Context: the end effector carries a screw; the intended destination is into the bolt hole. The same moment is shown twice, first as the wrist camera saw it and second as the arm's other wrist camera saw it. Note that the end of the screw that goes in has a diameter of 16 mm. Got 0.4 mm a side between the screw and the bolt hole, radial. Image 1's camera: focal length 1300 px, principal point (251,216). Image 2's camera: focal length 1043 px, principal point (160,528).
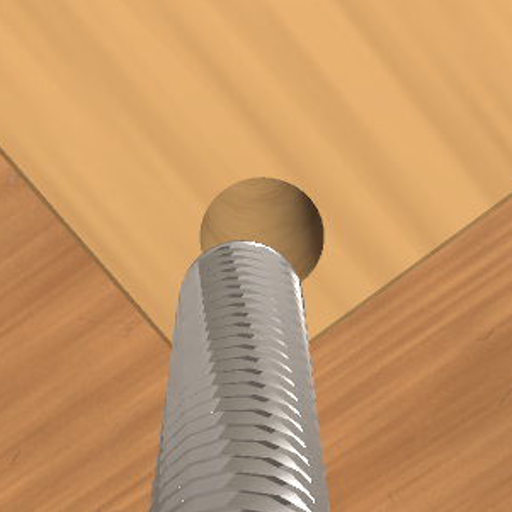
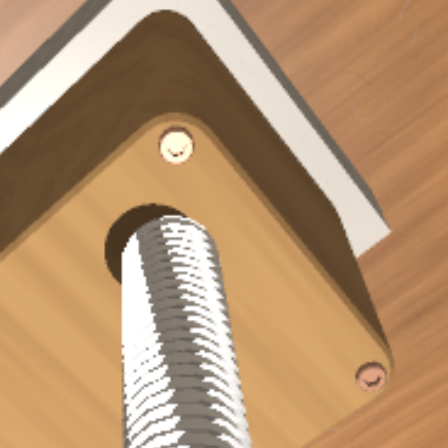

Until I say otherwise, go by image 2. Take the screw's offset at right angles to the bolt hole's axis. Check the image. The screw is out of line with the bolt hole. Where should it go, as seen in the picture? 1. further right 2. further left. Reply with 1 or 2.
2
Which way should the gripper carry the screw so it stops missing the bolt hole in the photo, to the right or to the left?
It should carry it to the left.
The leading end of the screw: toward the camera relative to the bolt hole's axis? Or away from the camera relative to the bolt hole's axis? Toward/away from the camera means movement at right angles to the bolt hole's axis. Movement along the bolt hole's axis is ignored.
Toward
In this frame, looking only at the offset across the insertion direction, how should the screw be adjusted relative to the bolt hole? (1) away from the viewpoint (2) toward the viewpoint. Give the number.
1
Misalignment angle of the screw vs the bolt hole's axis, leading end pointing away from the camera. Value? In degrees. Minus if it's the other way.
0
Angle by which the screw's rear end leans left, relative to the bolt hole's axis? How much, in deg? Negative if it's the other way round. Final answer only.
0
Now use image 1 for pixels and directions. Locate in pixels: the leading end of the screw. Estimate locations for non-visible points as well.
(241,296)
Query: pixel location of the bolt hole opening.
(262,237)
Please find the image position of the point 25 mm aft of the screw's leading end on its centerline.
(240,376)
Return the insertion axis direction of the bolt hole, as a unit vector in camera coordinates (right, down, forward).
[-0.01, -0.29, 0.96]
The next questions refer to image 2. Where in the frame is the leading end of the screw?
(171,261)
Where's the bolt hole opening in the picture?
(153,251)
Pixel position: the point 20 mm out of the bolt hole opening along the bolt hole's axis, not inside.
(154,305)
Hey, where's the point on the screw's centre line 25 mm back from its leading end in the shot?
(177,337)
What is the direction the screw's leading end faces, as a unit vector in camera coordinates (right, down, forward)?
[-0.03, -0.63, 0.78]
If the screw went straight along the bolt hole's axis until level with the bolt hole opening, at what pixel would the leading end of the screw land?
(169,229)
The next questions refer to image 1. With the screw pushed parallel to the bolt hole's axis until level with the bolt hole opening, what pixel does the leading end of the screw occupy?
(240,264)
